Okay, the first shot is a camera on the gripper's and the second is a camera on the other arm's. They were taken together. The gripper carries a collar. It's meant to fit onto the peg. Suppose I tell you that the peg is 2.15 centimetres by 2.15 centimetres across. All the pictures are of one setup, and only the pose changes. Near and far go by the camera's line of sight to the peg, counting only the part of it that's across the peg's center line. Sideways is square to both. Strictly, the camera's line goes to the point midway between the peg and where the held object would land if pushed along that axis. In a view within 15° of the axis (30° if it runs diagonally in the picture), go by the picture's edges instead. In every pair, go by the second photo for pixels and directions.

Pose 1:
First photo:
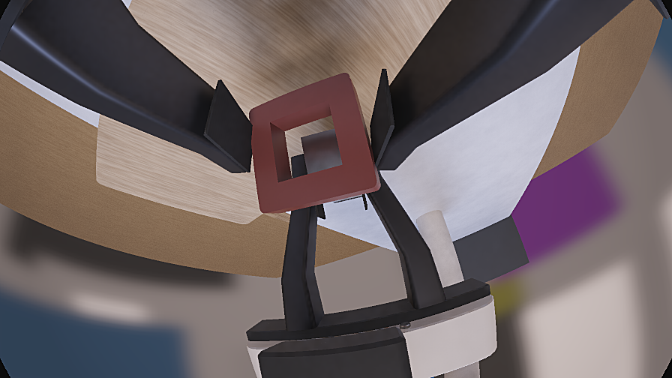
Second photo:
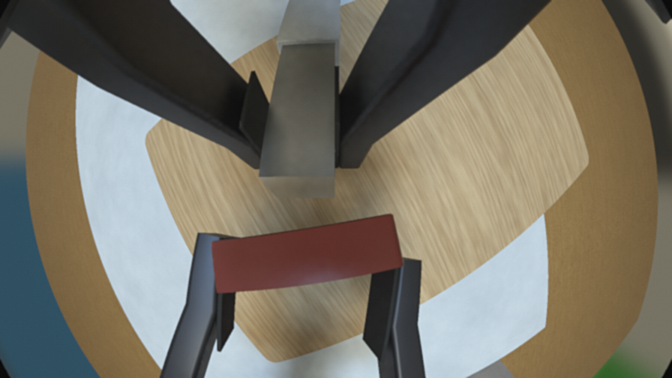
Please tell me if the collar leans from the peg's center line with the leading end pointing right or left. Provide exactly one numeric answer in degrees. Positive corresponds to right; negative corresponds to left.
-10.0
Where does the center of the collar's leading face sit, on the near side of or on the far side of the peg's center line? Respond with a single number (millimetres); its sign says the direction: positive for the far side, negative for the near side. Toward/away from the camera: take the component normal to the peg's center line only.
-2.6
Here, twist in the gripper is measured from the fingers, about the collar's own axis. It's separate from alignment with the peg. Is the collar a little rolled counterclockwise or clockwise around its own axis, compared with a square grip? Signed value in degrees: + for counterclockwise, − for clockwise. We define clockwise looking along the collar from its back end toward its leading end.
11.5
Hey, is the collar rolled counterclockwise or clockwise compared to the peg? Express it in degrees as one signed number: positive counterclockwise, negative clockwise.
-0.9
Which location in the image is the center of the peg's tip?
(300, 188)

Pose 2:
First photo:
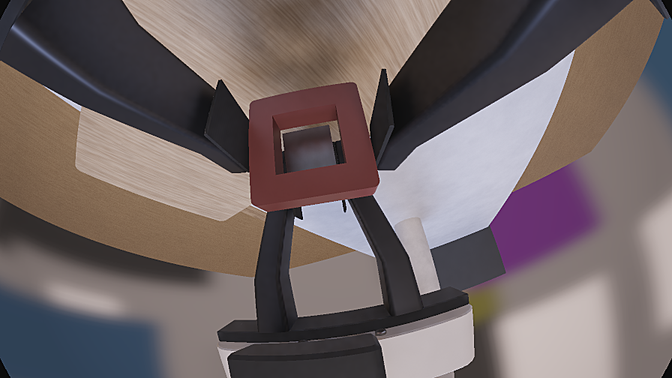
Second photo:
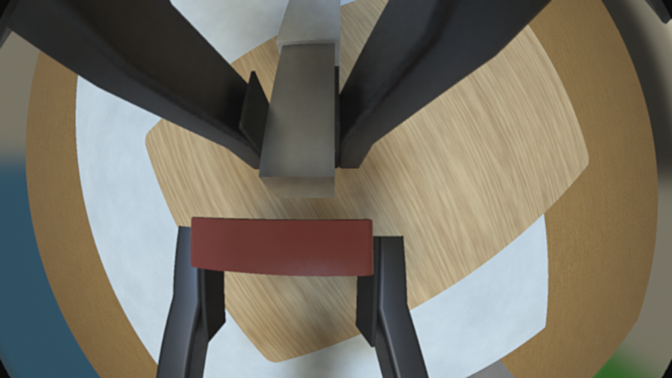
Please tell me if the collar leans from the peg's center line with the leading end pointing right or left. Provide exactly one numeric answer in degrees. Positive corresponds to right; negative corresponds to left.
-1.7
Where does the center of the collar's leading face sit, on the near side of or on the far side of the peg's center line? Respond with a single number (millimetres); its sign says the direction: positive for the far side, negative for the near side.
-3.4
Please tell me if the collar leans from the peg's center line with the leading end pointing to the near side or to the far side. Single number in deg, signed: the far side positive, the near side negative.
-7.0
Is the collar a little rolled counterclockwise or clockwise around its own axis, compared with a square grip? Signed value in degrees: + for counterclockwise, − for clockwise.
8.6
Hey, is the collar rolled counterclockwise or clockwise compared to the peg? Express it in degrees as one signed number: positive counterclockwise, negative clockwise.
-0.8
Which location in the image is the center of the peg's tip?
(300, 188)

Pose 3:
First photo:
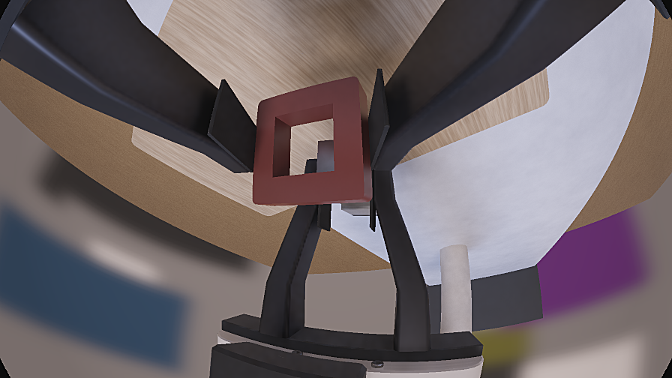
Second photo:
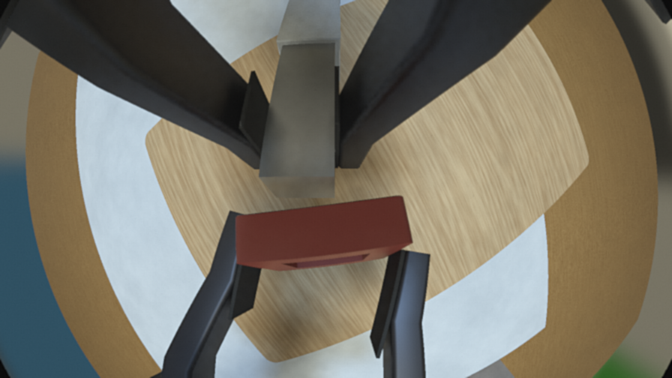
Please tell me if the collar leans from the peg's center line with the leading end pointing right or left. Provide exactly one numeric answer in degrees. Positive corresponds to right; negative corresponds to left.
-6.7
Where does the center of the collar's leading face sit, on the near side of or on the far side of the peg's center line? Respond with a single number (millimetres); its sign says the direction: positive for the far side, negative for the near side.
1.4
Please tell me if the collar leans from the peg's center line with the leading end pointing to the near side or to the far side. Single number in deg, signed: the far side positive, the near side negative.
4.9
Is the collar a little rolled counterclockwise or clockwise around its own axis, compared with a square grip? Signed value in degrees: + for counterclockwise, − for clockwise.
0.8
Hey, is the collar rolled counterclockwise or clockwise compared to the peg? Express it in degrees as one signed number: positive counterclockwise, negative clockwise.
1.1
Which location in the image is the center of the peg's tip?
(300, 188)

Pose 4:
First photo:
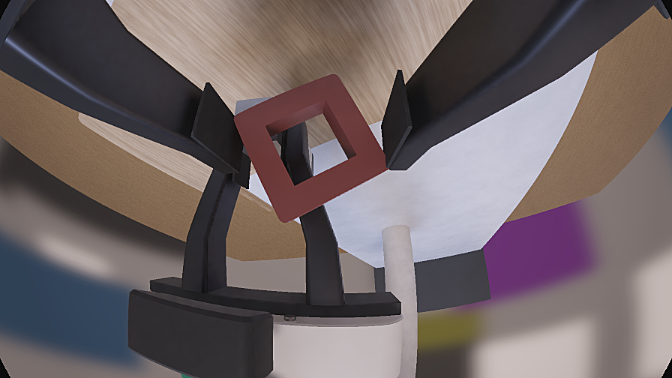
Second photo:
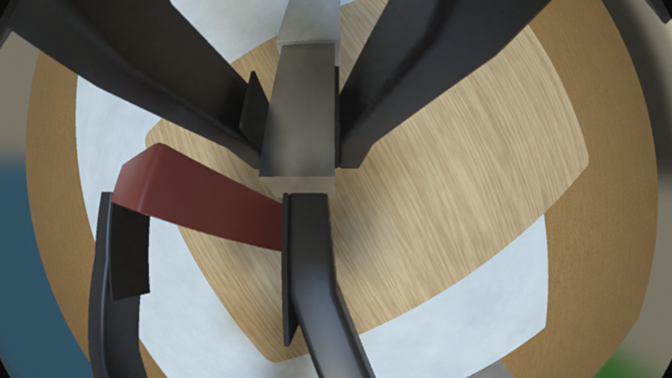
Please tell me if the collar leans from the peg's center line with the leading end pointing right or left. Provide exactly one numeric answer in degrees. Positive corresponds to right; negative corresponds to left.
8.6
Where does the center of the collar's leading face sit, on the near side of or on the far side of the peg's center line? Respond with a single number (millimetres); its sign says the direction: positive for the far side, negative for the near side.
-6.6
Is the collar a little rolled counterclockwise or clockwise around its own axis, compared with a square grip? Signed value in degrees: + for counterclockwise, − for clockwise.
27.6
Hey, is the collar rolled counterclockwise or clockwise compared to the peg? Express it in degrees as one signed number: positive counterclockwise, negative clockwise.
27.7
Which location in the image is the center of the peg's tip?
(300, 188)
